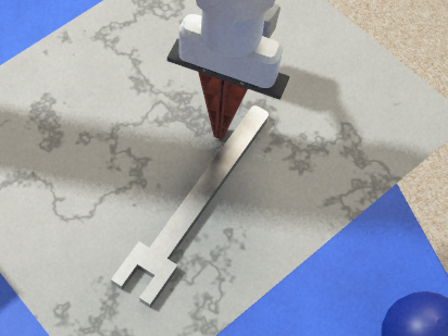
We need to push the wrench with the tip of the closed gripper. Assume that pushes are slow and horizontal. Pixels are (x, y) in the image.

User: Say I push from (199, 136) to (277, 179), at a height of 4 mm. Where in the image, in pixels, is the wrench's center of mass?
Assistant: (193, 205)

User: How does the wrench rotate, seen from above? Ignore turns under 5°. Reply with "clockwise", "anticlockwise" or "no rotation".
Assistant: clockwise
